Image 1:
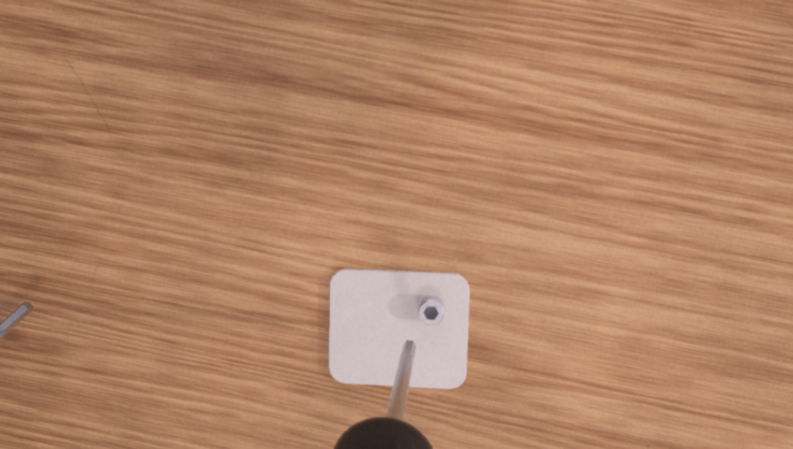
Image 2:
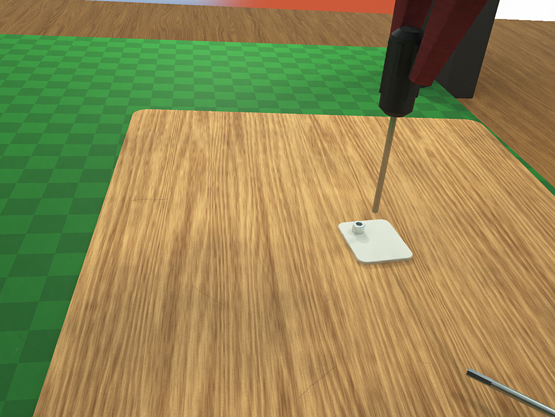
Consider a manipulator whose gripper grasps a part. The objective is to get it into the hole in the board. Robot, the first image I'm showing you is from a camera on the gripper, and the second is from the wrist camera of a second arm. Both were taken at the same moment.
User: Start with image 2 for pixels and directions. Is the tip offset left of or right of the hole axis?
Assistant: right
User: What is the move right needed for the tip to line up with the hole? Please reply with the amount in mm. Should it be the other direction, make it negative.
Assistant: -7.5
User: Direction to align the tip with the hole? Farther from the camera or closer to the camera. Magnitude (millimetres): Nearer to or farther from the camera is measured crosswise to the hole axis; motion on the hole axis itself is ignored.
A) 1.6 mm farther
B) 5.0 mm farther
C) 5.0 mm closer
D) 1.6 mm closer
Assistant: A
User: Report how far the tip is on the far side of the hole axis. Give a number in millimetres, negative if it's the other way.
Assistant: -1.6
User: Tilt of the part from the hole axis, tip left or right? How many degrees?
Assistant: 0°
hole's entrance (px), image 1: [431, 313]
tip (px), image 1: [409, 345]
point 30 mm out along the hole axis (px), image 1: [426, 348]
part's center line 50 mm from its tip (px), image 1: [391, 433]
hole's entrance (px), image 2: [359, 223]
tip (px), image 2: [374, 212]
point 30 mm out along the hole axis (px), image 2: [367, 178]
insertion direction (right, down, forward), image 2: [-0.07, 0.84, 0.53]
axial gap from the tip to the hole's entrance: 10.8 mm
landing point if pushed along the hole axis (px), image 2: [371, 227]
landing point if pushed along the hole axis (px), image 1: [412, 333]
